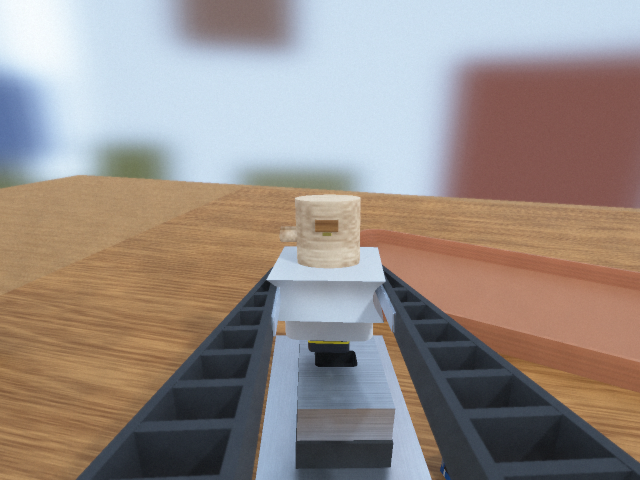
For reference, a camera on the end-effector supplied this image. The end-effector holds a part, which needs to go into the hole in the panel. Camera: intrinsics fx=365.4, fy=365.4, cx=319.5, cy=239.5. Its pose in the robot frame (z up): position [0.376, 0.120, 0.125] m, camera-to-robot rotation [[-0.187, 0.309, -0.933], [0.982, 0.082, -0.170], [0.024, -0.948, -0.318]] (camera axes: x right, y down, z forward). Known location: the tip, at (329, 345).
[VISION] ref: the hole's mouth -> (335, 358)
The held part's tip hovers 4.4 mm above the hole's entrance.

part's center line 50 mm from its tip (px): (327, 227)
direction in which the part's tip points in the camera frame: [0.02, 0.96, 0.29]
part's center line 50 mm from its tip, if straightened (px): (333, 228)
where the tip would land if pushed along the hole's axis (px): (329, 354)
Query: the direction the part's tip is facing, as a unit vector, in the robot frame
[0.02, 0.05, -1.00]
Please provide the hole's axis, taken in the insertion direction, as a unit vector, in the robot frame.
[0.00, 0.00, -1.00]
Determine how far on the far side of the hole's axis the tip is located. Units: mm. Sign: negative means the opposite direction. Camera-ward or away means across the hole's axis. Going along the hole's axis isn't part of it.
2
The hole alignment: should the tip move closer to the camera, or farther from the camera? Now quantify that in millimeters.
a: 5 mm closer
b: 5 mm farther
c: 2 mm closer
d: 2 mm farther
c
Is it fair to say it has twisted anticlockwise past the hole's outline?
No
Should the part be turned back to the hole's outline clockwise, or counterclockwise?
counterclockwise
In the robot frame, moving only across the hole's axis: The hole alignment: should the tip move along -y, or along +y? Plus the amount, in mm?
+y, 3 mm
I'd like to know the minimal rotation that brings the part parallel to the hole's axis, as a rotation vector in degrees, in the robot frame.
[-3, 1, 0]
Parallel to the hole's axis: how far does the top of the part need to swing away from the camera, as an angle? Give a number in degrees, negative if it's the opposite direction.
-1
